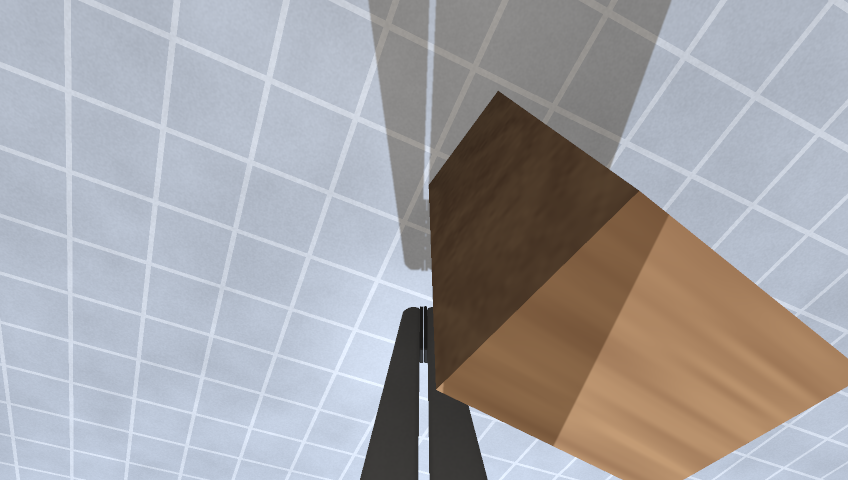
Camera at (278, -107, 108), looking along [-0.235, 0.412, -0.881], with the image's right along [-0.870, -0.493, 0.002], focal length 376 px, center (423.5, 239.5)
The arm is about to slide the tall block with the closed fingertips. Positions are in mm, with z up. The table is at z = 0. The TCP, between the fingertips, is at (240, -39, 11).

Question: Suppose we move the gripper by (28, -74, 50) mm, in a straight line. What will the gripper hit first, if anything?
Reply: The tall block
